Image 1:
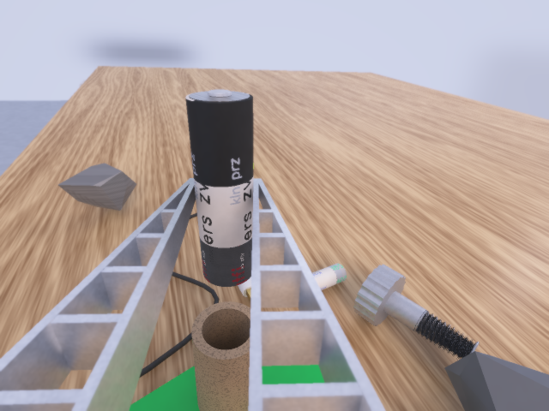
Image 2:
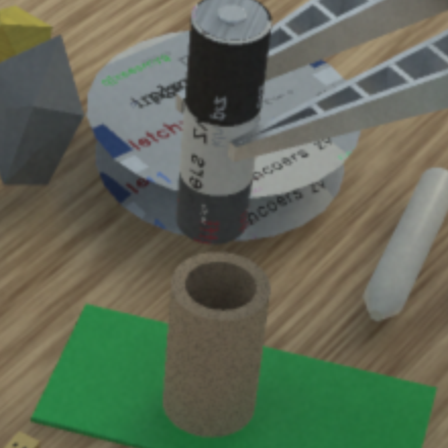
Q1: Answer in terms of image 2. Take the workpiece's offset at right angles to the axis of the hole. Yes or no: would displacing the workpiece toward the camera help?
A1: No
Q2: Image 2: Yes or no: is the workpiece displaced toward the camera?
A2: Yes
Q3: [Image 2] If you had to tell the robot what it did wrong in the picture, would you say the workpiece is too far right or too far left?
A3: I'd say it's too far left.
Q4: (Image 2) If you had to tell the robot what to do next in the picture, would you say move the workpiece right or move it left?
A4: I'd say move it right.
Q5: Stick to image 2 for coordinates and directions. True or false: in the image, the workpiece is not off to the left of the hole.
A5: False
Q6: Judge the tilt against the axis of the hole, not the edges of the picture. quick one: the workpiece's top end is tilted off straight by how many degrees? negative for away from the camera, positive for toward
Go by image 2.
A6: +3°
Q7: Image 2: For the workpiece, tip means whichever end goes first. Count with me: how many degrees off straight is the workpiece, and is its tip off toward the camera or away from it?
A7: 3 degrees, away from the camera.
